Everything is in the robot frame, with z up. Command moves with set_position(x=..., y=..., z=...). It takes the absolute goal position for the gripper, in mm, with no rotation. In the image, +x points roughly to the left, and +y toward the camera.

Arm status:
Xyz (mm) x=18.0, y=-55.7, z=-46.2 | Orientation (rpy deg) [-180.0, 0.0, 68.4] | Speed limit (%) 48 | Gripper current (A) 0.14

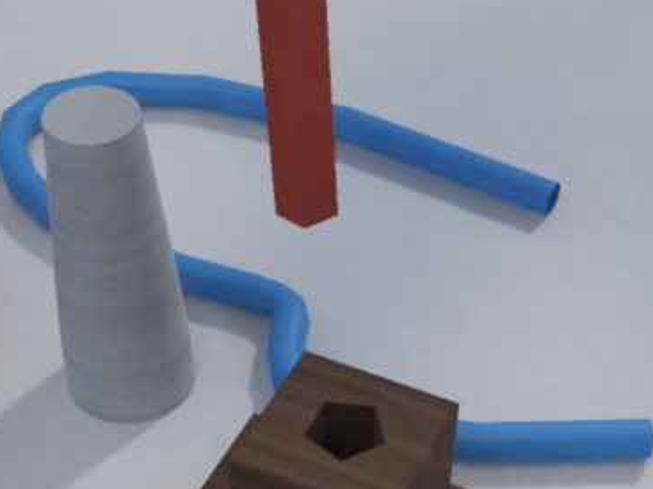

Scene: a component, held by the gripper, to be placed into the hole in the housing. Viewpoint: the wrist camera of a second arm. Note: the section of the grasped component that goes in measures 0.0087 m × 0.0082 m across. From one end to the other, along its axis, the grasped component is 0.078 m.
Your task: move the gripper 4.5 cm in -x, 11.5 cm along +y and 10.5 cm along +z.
set_position(x=-27.0, y=59.3, z=58.8)

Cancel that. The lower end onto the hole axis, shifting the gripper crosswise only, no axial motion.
set_position(x=12.4, y=-15.1, z=-46.2)
